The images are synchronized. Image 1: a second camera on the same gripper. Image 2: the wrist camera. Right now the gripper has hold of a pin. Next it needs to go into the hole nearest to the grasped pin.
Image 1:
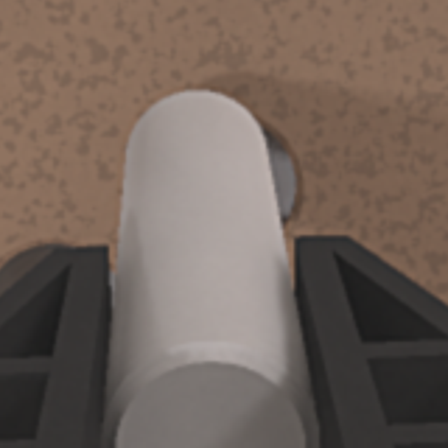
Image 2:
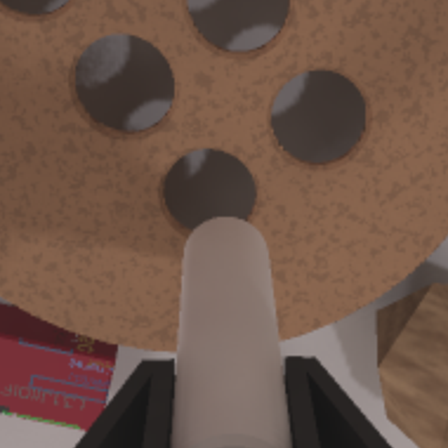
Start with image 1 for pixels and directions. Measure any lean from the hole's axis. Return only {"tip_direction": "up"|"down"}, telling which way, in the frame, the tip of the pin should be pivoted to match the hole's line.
{"tip_direction": "down"}
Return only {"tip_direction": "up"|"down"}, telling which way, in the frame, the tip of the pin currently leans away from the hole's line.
{"tip_direction": "up"}
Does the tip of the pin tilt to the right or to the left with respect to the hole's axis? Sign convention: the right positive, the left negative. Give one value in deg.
0
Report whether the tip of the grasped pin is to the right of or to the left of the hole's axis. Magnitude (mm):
Left, 2.7 mm
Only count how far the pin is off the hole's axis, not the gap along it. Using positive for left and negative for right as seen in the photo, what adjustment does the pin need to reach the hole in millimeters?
-2.7 mm
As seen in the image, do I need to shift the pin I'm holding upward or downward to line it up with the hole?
downward
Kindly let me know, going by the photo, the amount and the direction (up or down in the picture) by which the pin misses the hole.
Up, 5.5 mm
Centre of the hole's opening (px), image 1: (221, 191)
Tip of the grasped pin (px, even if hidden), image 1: (196, 157)
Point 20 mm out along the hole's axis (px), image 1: (225, 233)
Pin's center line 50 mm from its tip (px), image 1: (205, 335)
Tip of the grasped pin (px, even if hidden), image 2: (226, 255)
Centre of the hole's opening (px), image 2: (210, 196)
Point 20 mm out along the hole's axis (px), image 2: (210, 247)
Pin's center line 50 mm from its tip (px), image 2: (230, 402)
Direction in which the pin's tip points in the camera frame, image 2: [-0.09, -0.51, 0.86]
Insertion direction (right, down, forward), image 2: [-0.08, -0.58, 0.81]
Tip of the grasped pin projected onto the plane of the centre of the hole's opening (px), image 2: (225, 227)
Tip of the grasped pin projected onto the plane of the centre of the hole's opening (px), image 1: (195, 138)
